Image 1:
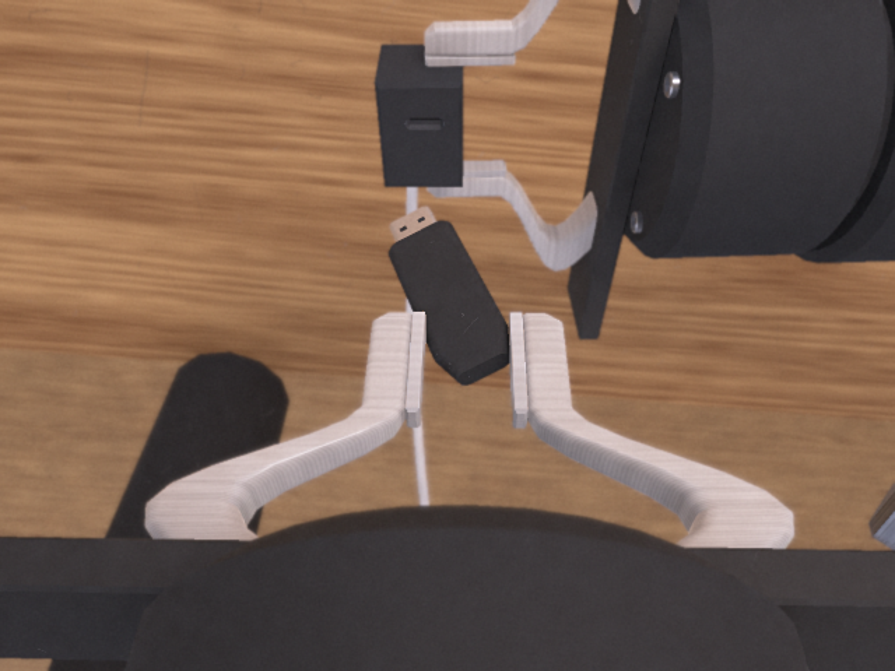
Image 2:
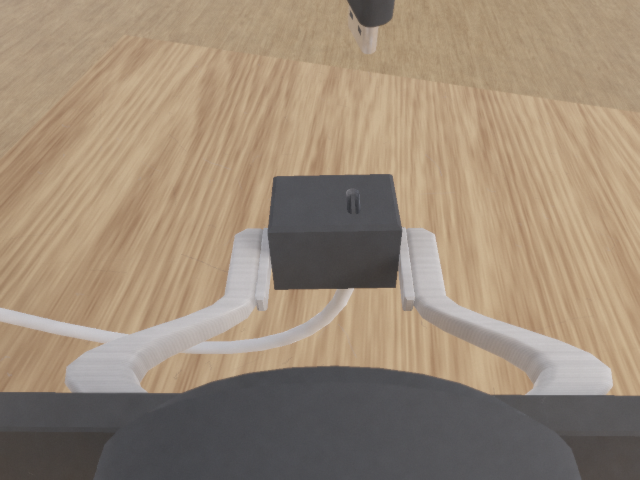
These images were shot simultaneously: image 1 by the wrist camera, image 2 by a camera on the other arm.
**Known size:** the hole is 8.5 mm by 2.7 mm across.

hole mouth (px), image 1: [424, 123]
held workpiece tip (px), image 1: [409, 218]
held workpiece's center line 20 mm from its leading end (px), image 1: [444, 288]
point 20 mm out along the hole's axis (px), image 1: [420, 179]
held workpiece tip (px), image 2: [361, 37]
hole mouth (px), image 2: [353, 201]
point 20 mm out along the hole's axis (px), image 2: [355, 113]
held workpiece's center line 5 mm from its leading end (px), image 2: [363, 11]
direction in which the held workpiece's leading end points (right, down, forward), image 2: [0.01, 0.45, 0.89]
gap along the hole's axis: 33.1 mm
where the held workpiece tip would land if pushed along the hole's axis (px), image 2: [356, 197]
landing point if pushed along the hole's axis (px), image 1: [418, 120]

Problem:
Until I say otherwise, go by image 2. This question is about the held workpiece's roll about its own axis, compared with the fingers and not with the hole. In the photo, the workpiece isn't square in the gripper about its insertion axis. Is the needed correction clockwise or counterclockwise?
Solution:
Clockwise

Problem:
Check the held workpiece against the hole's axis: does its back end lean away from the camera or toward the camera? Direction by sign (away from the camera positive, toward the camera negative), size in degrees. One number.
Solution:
-20

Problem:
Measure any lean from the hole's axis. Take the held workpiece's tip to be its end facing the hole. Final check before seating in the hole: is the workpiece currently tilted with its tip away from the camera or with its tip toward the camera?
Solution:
It is tilted with its tip 20° away from the camera.

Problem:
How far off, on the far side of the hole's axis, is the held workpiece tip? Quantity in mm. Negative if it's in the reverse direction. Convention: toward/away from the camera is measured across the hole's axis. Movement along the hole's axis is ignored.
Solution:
1.4

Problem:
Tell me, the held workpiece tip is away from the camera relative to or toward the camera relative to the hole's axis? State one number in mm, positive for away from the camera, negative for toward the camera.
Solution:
1.4

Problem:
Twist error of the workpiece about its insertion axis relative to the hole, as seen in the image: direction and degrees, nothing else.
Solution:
counterclockwise 19°

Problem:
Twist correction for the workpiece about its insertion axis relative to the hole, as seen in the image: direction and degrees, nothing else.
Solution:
clockwise 19°

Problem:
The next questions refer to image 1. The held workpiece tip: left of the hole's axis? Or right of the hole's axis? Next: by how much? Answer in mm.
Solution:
1.4 mm left
